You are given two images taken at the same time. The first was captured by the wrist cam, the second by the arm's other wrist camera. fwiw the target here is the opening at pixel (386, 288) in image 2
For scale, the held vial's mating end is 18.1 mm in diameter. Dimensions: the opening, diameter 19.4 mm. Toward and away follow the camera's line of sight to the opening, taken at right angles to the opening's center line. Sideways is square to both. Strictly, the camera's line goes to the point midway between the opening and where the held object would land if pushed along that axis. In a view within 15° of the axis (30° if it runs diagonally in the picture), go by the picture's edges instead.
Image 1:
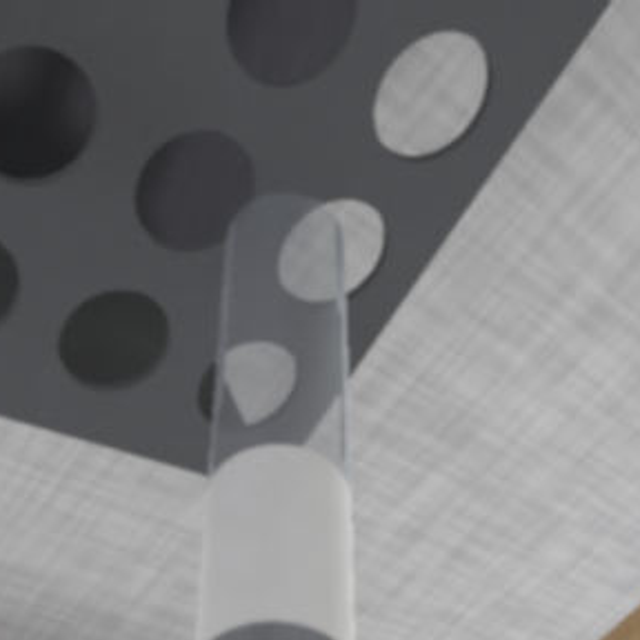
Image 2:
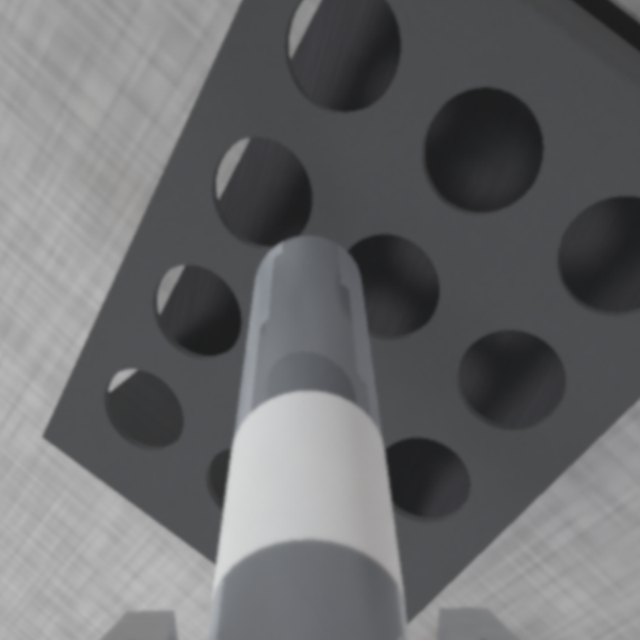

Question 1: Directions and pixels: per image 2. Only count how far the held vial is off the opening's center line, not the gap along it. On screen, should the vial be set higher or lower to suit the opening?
lower

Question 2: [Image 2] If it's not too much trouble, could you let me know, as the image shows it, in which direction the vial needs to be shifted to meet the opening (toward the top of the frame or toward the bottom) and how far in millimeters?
Toward the bottom of the frame, 2.9 mm

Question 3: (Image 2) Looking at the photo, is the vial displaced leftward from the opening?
Yes

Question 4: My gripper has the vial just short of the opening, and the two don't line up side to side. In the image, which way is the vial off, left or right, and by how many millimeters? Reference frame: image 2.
Left, 10.7 mm

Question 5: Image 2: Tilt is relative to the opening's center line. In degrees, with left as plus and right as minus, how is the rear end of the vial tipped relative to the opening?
-20°
